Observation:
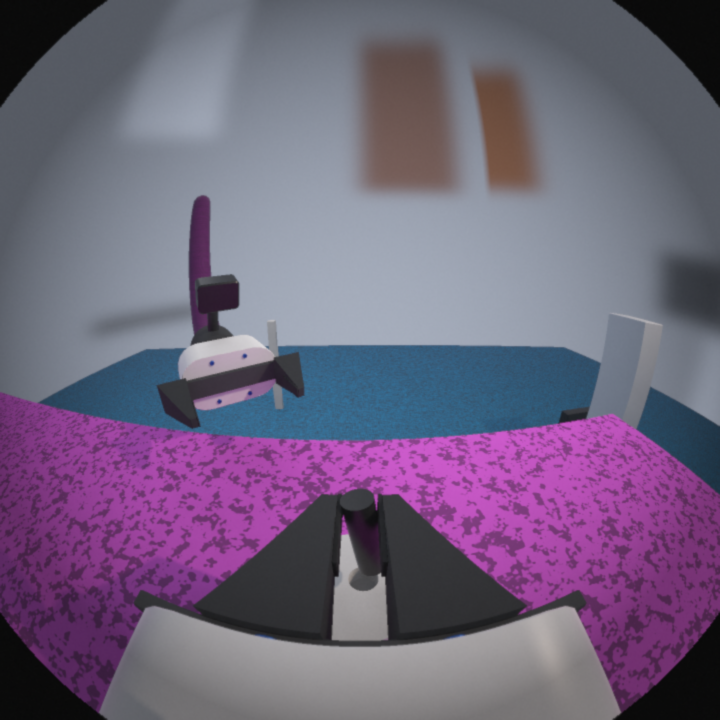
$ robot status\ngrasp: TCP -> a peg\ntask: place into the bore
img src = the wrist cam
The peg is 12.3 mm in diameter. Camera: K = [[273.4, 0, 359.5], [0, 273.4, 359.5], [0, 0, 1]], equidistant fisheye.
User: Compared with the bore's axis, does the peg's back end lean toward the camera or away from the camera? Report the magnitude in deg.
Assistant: 5 degrees away
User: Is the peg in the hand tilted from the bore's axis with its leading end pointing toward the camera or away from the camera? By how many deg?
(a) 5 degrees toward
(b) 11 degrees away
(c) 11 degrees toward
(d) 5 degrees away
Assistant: a
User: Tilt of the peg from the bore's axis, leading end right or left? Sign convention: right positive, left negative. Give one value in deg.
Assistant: 9
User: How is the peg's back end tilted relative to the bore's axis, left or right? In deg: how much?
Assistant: 9 degrees left
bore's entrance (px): [363, 578]
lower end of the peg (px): [372, 565]
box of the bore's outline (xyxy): [348, 566, 378, 591]
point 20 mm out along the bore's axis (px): [363, 558]
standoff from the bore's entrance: 13.9 mm
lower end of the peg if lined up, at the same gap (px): [363, 565]
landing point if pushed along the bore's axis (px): [371, 578]
